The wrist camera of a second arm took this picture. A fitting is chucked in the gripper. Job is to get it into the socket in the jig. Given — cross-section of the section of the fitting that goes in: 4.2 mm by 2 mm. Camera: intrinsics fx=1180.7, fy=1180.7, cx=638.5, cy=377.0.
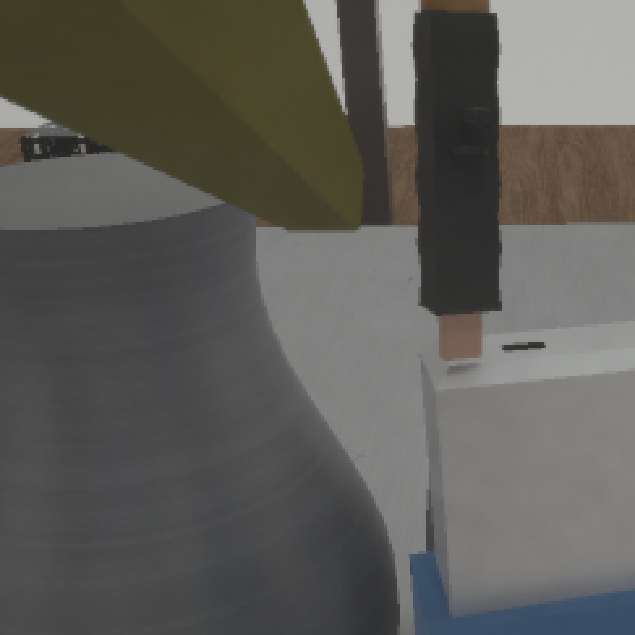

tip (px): (460, 356)
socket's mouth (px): (523, 346)
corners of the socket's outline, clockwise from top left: (499, 345), (542, 341), (547, 347), (503, 351)
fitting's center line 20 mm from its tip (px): (457, 158)
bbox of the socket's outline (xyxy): [499, 341, 547, 351]
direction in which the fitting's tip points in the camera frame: [-0.02, 0.96, 0.27]
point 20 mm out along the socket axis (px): (514, 160)
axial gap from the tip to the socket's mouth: 1.2 mm
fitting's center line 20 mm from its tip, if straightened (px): (447, 159)
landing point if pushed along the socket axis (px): (461, 367)
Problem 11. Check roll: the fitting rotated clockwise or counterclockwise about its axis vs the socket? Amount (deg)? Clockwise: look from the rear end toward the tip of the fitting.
Unclear from this view: probably between 13° clockwise and 16° counterclockwise. I'd look again from closer, or from another side.
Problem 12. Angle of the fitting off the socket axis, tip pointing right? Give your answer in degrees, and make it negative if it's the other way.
-3
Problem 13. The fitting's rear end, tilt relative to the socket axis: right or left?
right
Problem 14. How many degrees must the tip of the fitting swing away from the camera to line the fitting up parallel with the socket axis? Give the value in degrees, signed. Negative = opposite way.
2
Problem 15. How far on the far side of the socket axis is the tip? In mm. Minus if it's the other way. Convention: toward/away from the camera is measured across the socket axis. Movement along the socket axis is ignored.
-6.7
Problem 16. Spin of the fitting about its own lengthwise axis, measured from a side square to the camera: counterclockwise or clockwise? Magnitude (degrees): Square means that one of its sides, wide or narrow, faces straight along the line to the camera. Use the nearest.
Hard to tell from this view: somewhere between 4° clockwise and 25° counterclockwise. I'd look again from closer, or from another side.
